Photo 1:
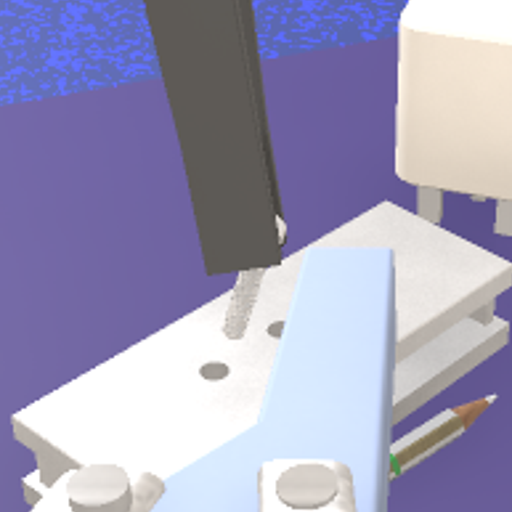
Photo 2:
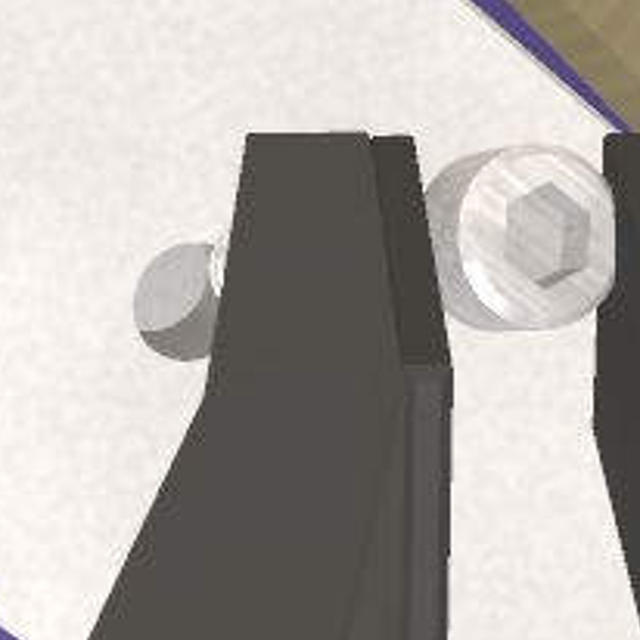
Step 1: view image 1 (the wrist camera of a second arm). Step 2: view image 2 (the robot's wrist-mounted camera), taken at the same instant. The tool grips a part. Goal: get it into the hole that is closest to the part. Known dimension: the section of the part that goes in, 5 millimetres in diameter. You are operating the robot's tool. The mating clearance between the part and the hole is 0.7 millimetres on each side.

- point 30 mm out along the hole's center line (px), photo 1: x=207, y=254
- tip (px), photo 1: x=232, y=332
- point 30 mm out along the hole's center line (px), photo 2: x=420, y=463
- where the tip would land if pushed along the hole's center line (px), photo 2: x=183, y=223
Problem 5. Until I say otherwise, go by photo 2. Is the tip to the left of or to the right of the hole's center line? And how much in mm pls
left, 0.4 mm
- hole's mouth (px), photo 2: x=191, y=301
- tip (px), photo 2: x=252, y=268
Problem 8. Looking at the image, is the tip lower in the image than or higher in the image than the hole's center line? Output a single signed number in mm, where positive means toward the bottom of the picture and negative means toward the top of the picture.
-4.2
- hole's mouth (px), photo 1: x=214, y=371
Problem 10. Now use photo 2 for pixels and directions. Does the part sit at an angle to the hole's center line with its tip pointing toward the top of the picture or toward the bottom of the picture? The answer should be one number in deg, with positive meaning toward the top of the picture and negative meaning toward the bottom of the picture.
-15.7
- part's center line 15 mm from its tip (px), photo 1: x=249, y=279
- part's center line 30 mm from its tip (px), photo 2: x=545, y=235
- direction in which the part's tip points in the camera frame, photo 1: [-0.32, 0.72, 0.62]
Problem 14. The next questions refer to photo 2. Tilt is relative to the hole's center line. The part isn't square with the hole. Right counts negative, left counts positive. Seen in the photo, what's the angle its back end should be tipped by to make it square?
3.7°
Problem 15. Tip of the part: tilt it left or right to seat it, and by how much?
Right by 3.7°
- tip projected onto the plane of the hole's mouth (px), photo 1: x=234, y=370
